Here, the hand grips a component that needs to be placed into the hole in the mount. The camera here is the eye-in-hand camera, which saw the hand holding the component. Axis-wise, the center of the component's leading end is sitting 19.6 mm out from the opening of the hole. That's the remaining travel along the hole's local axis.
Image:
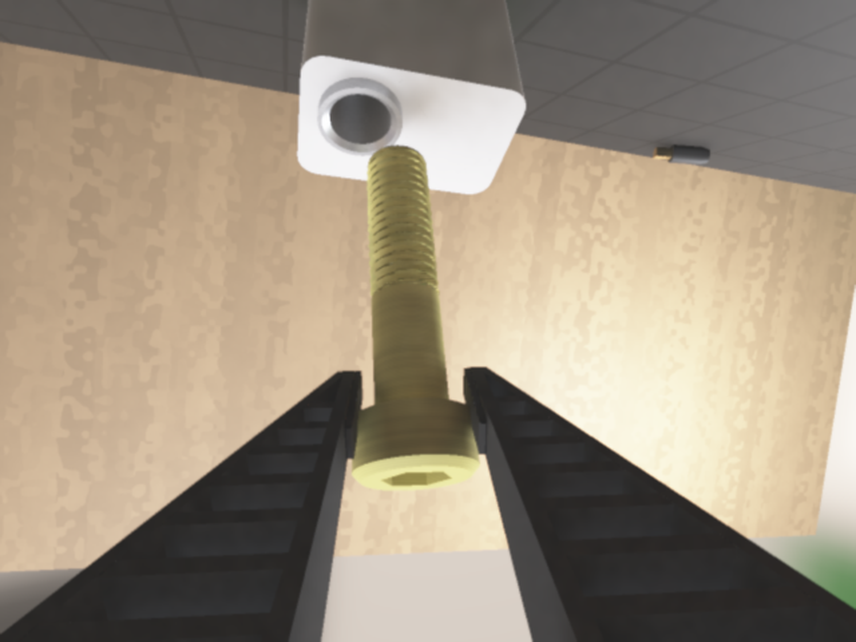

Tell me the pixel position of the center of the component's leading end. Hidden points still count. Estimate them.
[396, 165]

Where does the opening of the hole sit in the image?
[360, 124]

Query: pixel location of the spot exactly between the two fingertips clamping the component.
[413, 382]

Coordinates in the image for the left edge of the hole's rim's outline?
[328, 123]

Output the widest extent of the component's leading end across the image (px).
55 px

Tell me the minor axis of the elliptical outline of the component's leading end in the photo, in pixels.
40 px

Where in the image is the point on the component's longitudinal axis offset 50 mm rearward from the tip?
[405, 297]

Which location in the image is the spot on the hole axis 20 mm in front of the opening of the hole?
[359, 167]

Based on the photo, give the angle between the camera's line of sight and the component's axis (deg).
46 degrees

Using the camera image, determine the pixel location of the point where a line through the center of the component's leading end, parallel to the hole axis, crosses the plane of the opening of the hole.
[395, 123]

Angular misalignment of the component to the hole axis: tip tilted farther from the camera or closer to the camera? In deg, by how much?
closer, 1 degree

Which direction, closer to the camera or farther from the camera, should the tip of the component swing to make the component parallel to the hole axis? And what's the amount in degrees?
farther, 1 degree

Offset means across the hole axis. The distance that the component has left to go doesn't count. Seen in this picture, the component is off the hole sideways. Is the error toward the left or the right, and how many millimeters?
Toward the right, 12 mm

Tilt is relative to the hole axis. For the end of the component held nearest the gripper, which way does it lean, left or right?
right

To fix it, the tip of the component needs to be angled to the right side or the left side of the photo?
It needs to be angled to the right side.
